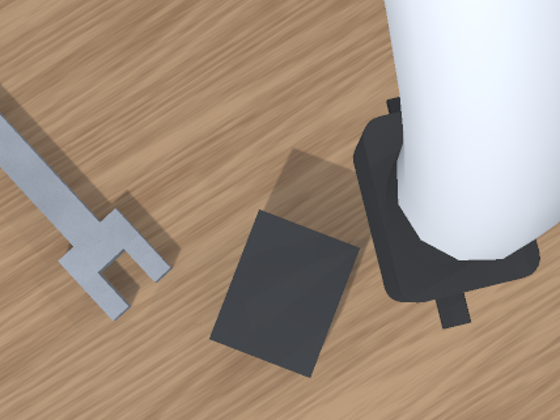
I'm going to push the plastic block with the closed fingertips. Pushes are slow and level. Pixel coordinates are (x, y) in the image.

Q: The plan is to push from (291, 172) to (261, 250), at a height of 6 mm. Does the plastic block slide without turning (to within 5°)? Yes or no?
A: No

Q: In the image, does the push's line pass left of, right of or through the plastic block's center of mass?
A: Left of it

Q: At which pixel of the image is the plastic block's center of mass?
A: (284, 293)

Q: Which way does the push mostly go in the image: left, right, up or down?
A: down
